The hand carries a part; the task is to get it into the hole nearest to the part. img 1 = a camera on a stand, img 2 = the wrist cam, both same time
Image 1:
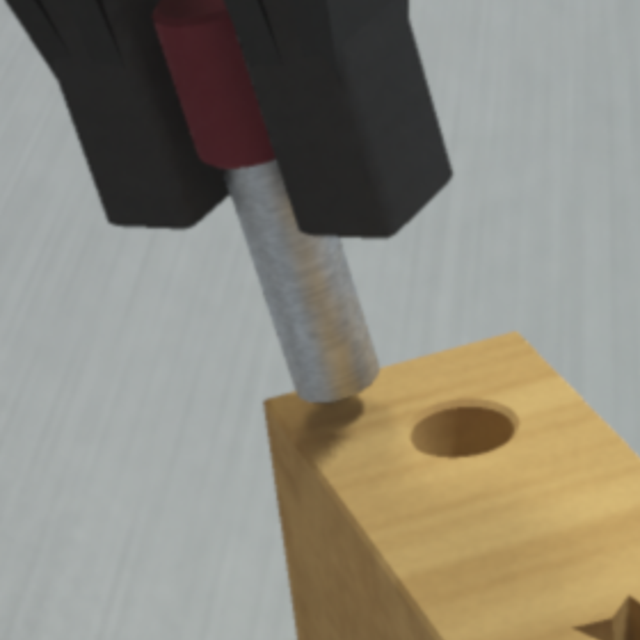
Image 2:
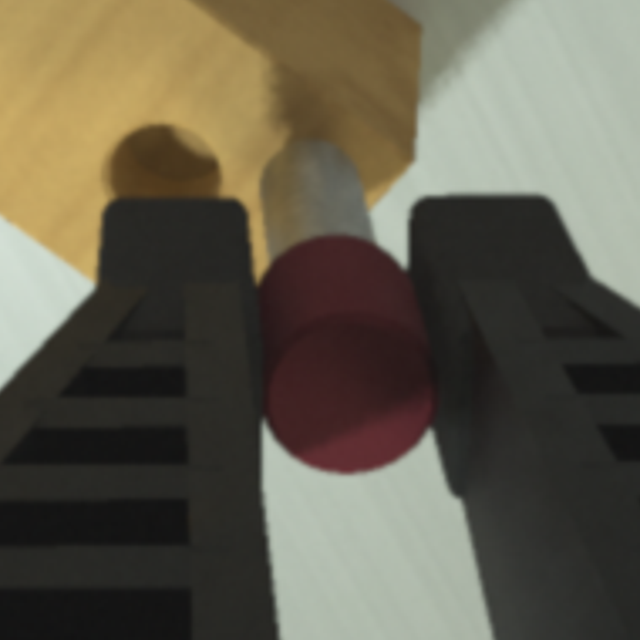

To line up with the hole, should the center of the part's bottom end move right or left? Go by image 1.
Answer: Right
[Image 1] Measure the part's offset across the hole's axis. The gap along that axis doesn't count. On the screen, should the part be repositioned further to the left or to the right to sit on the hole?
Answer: It should be repositioned further to the right.
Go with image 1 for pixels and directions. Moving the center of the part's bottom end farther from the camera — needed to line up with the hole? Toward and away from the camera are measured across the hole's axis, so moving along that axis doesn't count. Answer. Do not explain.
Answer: No
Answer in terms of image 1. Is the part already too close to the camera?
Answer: No
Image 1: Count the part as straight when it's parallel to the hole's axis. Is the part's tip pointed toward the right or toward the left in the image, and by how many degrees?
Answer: Toward the right, 9°
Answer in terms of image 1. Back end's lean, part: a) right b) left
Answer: b
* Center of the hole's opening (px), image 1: (461, 427)
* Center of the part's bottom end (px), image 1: (338, 382)
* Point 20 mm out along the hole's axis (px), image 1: (438, 202)
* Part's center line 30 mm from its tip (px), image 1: (233, 51)
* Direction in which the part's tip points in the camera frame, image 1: [0.26, 0.86, 0.45]
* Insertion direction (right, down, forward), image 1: [0.10, 0.89, 0.45]
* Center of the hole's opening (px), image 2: (164, 179)
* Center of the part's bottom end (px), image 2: (309, 185)
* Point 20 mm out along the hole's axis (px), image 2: (124, 308)
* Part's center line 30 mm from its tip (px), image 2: (343, 360)
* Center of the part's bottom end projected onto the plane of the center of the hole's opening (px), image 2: (311, 170)
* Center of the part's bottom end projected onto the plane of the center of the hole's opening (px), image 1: (342, 409)
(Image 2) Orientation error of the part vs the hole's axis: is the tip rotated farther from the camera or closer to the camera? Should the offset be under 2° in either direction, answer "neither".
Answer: Farther
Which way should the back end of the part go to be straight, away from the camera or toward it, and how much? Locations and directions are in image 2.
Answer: Away from the camera, 7 degrees.
